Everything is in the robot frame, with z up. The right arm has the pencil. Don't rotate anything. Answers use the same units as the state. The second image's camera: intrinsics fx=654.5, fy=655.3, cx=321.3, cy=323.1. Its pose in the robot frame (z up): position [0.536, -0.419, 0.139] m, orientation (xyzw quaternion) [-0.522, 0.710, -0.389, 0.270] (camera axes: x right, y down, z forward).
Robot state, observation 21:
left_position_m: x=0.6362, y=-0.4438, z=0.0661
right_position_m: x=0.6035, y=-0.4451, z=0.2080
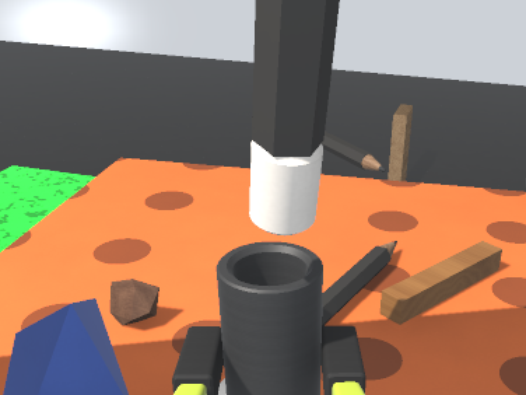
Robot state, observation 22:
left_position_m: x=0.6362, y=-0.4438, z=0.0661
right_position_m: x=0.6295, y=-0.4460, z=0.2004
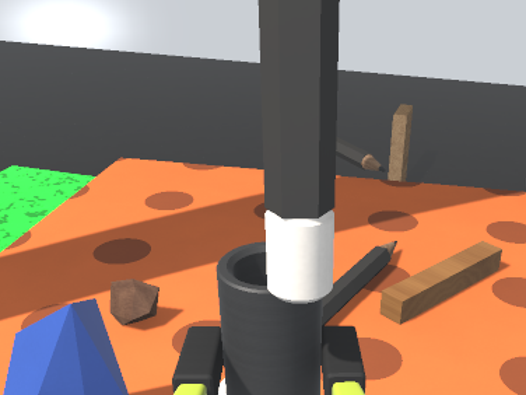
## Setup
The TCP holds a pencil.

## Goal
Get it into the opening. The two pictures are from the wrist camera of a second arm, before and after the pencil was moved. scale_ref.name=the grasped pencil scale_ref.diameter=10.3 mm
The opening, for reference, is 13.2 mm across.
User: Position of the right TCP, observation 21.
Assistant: x=0.6035, y=-0.4451, z=0.2080
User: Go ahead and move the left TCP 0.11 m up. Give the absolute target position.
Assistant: x=0.6362, y=-0.4438, z=0.1761
